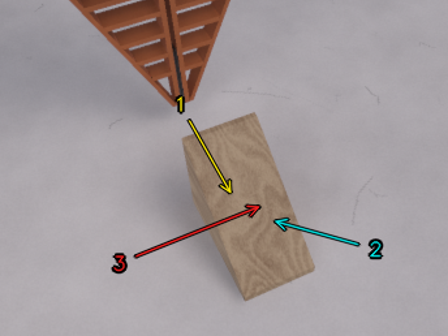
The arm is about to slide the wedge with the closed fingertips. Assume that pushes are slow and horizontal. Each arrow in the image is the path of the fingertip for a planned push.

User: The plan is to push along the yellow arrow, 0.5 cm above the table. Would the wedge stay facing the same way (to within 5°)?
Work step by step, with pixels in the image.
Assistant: The push goes from [189, 120] to [230, 192].
In the image, it goes mostly down.
The center of mass is at [242, 201]. Projected to the push's height, it's at [243, 213].
The push's line passes through the center of mass.
Pushing down, through the center of mass, slides it with almost no turn.
Answer: Yes
